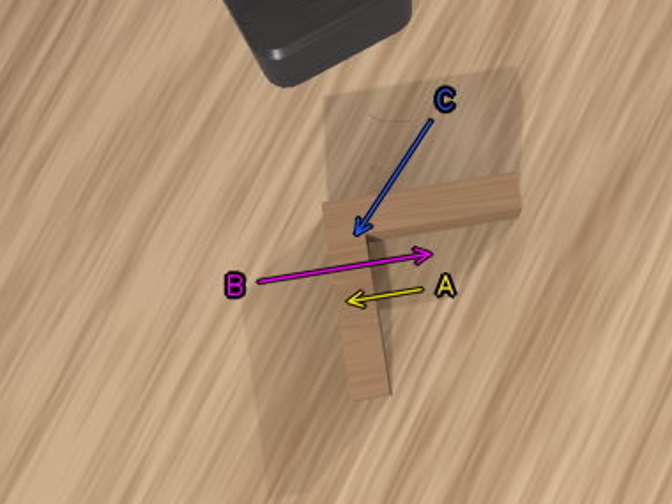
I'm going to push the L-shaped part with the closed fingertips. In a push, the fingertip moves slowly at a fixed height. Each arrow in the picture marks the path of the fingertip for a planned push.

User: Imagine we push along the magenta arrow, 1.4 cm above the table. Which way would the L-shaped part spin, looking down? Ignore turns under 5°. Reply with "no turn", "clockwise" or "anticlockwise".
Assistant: no turn
